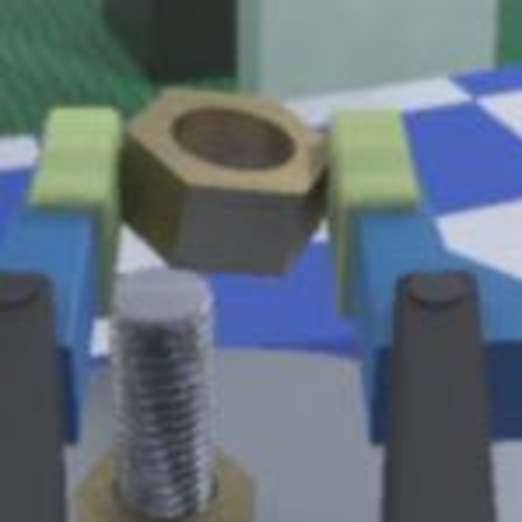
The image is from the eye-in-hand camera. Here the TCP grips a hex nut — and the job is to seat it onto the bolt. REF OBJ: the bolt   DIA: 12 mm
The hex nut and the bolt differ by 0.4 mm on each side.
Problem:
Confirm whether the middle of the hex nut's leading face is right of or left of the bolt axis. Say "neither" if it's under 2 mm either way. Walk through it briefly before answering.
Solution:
Leading end at [216, 222], bolt at [159, 292]
Gap along the axis ≈ 13.5 mm
Pushed straight on, it lands at [216, 327]
Its miss has a component of 56.3 px right
Scale that way ≈ 9.19 px/mm
Offset = 56.3 / 9.19 = 6.1 mm
Answer: right
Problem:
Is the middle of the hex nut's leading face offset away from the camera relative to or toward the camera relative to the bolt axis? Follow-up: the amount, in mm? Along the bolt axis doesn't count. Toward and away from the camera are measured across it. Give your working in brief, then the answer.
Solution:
Leading end at [216, 222], bolt at [159, 292]
Gap along the axis ≈ 13.5 mm
Pushed straight on, it lands at [216, 327]
Its miss has a component of 35.4 px toward the camera
Scale that way ≈ 5.21 px/mm
Offset = 35.4 / 5.21 = 6.8 mm
Answer: toward, 6.8 mm
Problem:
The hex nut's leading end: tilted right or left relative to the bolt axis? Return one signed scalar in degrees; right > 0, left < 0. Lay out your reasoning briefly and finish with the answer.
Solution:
Leading end at [216, 222]
10 mm back along its center line: [233, 140]
If it were straight, that would be at [215, 138]
The difference has a component of 17.7 px right
At about 10.04 px/mm, that's 17.7 / 10.04 = 1.8 mm
Its rear end leans asin(1.8 / 10) = 10° that way, so its leading end points left
Answer: -10
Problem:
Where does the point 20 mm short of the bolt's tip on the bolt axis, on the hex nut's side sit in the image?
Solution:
[155, 136]
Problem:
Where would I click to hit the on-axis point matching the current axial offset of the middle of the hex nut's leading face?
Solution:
[157, 190]
